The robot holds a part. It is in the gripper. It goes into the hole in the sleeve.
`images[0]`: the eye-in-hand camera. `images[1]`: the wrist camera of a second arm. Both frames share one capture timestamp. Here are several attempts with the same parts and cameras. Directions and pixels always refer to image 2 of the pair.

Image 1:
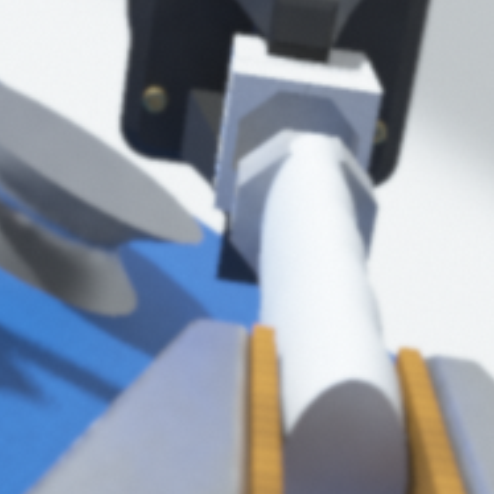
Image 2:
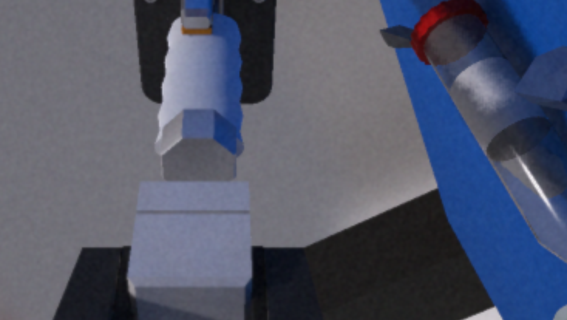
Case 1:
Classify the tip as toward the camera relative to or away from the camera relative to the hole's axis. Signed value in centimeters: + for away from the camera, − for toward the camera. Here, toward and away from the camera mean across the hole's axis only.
0.0
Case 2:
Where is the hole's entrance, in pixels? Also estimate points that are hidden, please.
(196, 221)

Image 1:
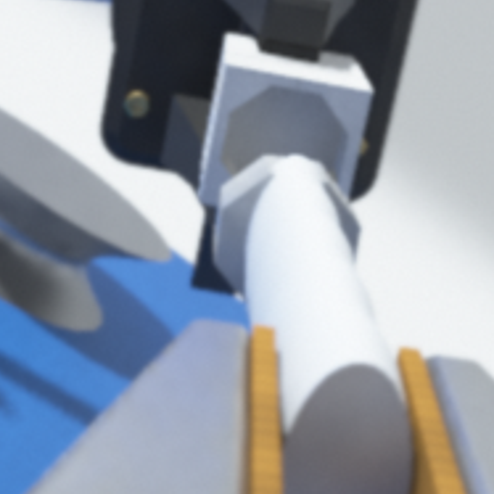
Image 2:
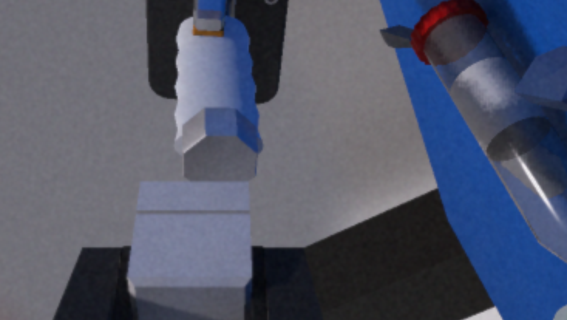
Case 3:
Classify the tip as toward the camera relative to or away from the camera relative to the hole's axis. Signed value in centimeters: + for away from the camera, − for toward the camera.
0.0
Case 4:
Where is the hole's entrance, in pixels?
(196, 221)

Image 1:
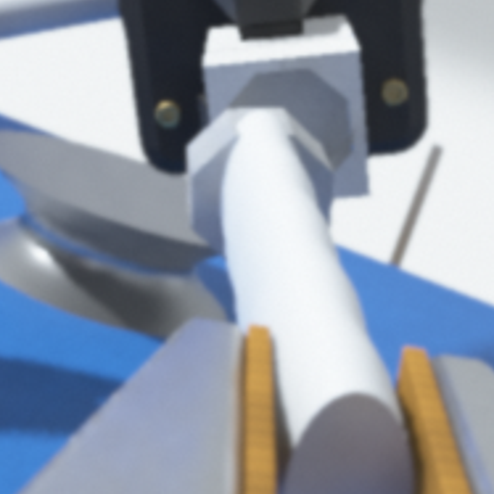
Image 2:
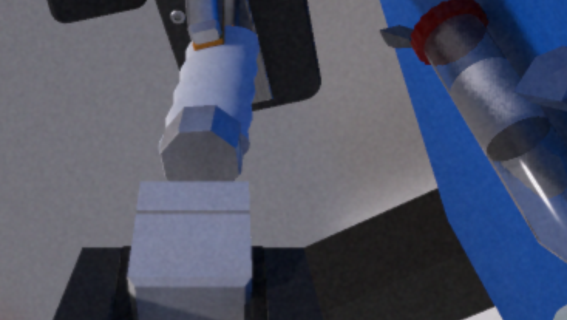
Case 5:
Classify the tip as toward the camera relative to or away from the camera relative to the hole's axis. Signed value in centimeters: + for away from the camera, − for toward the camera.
-0.5
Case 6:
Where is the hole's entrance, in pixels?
(196, 221)

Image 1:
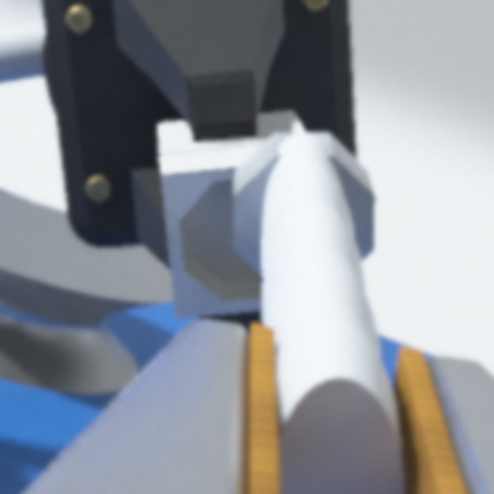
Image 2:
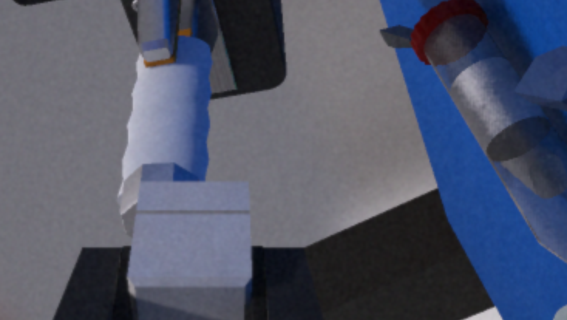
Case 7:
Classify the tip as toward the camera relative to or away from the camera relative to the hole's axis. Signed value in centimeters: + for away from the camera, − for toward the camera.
0.7
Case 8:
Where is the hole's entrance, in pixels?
(196, 221)

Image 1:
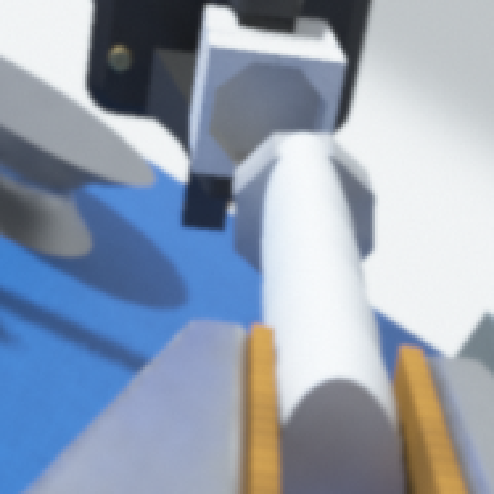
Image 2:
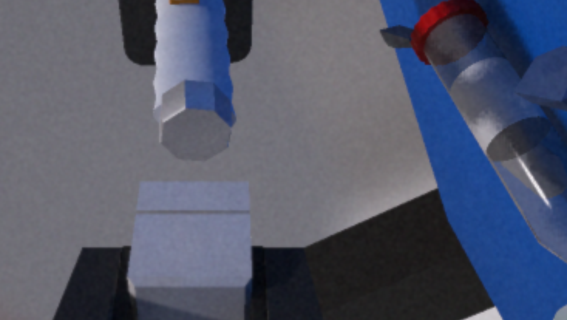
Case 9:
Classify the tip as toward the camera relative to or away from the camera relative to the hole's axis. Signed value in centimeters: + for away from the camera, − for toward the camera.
0.2
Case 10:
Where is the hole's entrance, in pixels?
(196, 221)

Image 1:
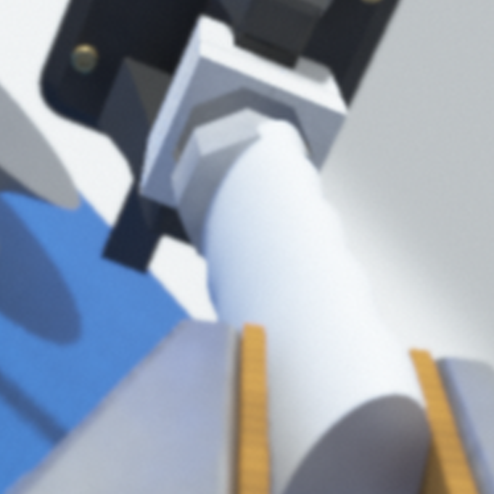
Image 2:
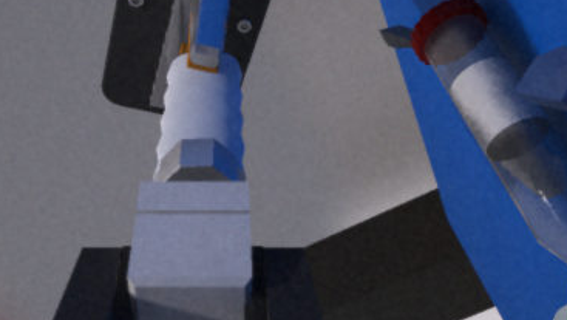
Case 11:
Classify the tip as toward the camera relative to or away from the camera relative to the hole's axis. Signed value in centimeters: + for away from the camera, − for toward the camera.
0.0
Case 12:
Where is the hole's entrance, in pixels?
(196, 221)
